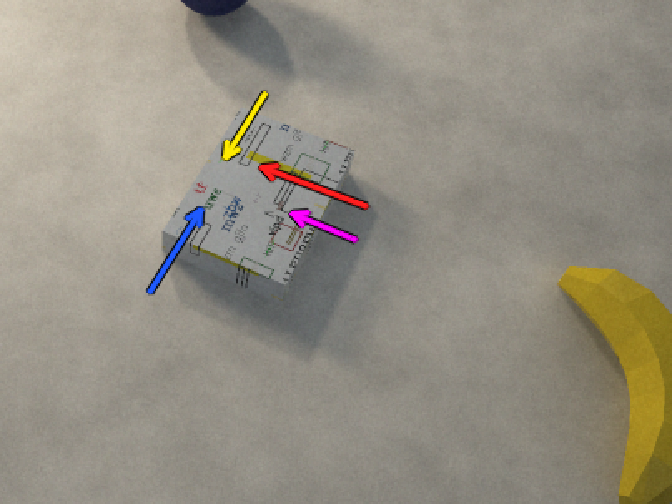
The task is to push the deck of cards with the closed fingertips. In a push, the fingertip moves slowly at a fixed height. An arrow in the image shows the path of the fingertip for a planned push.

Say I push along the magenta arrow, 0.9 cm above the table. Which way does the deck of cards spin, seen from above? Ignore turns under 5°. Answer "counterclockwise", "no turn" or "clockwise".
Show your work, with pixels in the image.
The push goes from (354, 239) to (292, 213).
In the image, it goes mostly left.
The center of mass is at (260, 200).
The push's line passes through the center of mass.
Pushing left, through the center of mass, slides it with almost no turn.
Answer: no turn
